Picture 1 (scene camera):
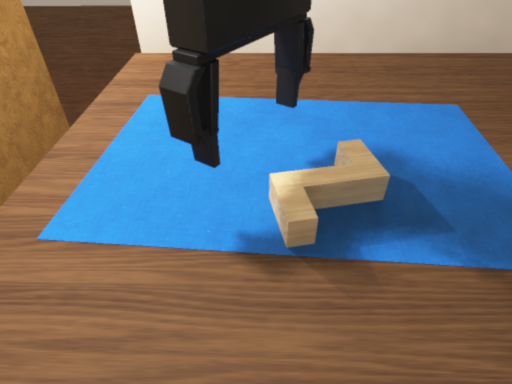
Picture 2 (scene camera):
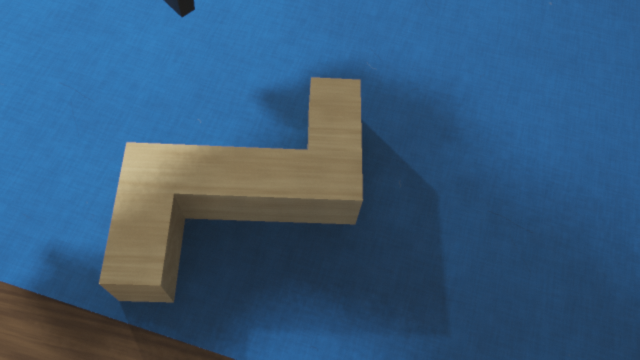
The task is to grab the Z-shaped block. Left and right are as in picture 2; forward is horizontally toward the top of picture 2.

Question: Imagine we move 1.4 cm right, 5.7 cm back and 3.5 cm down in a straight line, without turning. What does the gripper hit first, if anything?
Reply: Nothing
